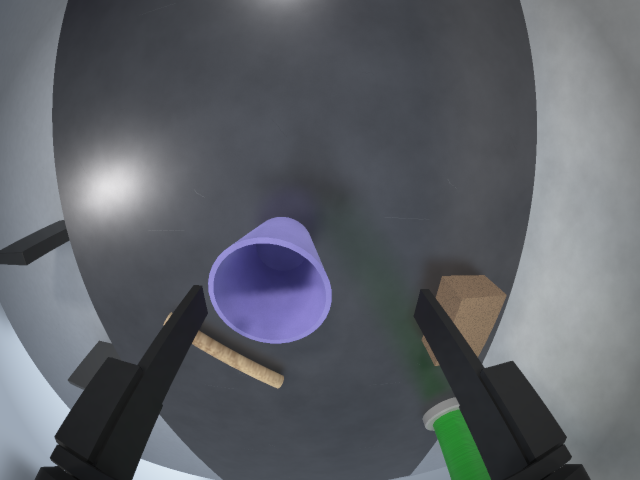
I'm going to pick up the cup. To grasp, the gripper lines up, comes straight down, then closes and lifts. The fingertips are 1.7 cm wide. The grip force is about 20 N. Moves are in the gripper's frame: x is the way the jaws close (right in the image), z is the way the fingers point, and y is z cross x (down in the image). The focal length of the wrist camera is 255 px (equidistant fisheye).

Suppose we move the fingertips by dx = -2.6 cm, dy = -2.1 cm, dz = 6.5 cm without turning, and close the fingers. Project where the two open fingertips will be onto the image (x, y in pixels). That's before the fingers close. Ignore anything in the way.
(201, 221) and (350, 223)

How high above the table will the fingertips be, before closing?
5.3 cm

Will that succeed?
No.

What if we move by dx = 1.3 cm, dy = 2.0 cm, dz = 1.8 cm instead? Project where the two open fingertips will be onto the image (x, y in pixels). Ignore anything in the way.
(241, 312) and (418, 312)

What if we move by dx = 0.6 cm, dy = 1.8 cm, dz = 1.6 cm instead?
(230, 310) and (410, 312)

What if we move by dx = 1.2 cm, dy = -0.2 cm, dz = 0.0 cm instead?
(227, 296) and (438, 297)

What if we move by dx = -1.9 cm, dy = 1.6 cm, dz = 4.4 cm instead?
(207, 282) and (362, 286)

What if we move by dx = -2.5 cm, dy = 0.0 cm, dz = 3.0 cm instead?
(186, 270) and (358, 275)

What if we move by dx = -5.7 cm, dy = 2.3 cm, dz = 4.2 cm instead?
(163, 287) and (304, 296)

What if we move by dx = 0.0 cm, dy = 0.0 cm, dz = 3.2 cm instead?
(223, 270) and (398, 273)

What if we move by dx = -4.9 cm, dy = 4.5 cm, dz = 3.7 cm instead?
(175, 316) and (316, 327)
